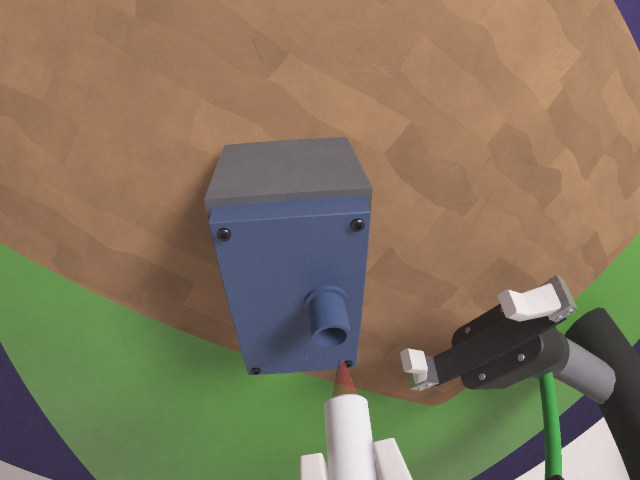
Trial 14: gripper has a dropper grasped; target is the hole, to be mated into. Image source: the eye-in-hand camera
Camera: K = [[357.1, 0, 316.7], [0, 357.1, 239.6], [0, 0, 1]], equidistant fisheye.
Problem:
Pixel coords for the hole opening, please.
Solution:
(331, 337)

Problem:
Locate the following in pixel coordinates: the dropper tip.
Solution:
(341, 360)

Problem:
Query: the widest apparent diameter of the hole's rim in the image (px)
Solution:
31 px

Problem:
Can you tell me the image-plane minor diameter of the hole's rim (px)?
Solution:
19 px

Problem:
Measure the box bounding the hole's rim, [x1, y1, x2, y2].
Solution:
[315, 327, 346, 347]

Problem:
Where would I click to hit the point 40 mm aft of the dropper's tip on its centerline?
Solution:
(350, 455)

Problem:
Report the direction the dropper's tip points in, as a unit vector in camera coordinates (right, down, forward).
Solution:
[-0.05, -0.65, 0.76]

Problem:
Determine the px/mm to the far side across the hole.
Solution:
1.4

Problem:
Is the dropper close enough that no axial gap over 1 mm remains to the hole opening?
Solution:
no

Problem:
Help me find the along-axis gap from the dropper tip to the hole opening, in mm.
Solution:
14 mm

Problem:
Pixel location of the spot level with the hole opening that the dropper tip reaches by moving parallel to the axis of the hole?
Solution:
(336, 334)

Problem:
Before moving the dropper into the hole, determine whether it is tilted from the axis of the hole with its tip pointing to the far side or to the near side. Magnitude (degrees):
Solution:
near side, 4°

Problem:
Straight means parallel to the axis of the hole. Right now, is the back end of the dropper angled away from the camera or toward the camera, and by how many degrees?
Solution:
Away from the camera, 4 degrees

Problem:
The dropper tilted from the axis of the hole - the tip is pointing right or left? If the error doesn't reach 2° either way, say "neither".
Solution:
right

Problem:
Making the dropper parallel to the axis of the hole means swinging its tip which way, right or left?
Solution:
left
